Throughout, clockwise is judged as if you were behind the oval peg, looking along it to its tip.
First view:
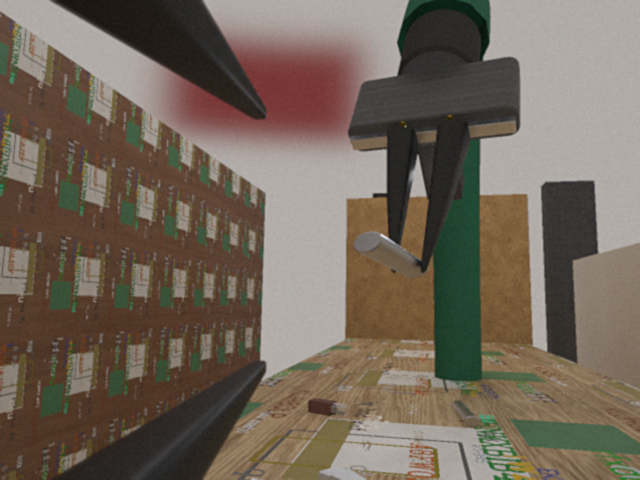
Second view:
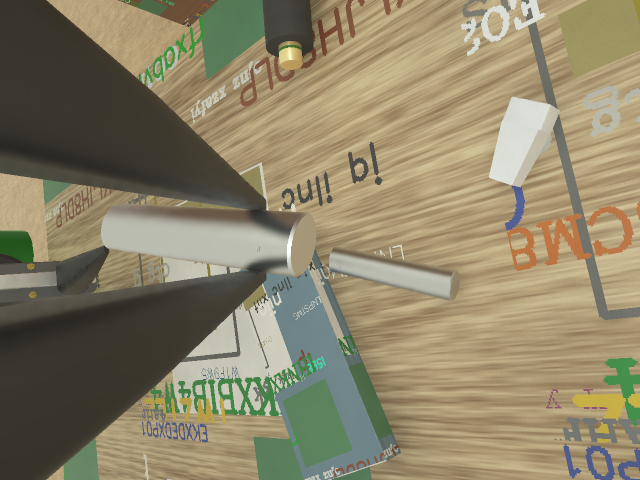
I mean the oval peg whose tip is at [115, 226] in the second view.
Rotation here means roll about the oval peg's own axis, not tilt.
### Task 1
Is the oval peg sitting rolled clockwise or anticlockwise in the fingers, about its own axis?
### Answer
clockwise
